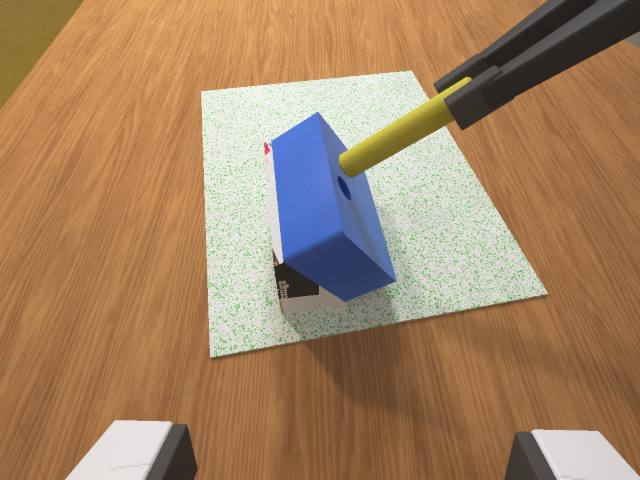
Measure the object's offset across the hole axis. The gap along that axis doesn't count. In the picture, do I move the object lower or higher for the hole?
Move it lower in the picture.

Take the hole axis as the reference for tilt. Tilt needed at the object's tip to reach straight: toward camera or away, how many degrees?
Toward, 9°
